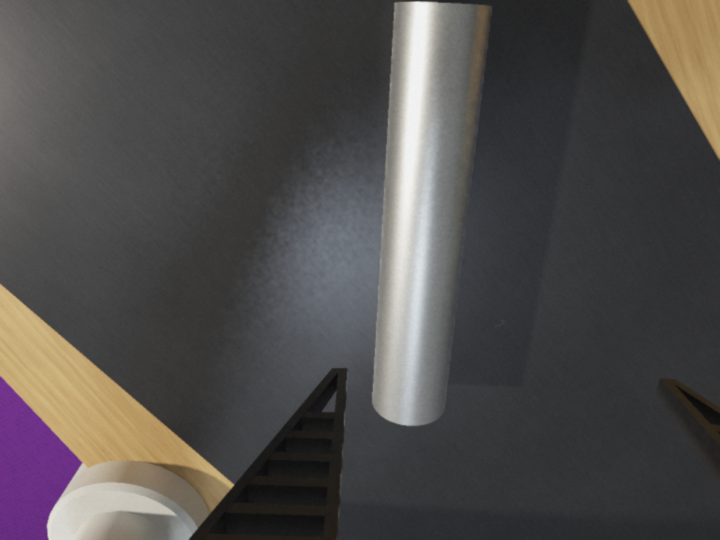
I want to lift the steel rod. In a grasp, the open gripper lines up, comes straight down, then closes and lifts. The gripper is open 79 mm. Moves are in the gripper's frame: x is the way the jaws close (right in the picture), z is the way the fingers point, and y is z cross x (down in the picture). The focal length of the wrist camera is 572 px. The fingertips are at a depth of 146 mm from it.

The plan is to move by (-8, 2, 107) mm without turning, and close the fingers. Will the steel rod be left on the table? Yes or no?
Yes

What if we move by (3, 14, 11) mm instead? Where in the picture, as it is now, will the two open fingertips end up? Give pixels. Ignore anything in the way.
(358, 396) and (638, 405)

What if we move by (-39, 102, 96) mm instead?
(268, 439) and (432, 444)

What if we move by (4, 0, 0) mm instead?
(363, 376) and (674, 387)

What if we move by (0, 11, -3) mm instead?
(346, 418) and (652, 428)

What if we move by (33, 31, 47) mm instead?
(443, 378) and (668, 386)
